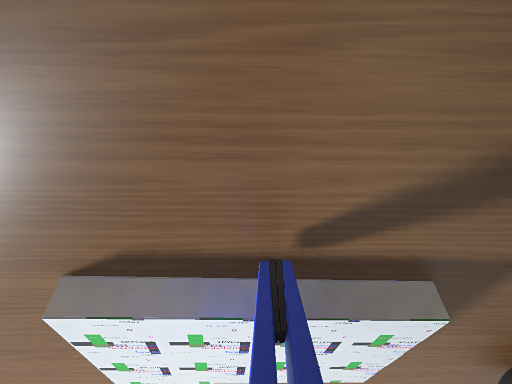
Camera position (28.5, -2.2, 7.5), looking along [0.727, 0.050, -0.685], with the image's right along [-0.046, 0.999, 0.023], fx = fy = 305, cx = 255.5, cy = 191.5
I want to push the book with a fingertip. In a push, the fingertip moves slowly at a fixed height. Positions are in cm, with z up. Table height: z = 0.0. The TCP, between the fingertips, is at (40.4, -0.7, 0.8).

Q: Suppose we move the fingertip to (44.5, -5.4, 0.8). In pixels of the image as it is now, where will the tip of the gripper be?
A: (177, 306)

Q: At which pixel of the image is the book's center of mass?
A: (247, 341)

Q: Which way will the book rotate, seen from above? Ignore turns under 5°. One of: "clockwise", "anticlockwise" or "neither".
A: anticlockwise

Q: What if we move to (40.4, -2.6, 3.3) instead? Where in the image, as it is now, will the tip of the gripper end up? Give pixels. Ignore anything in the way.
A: (228, 326)

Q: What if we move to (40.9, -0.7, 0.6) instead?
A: (273, 268)

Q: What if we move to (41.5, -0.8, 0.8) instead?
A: (270, 279)
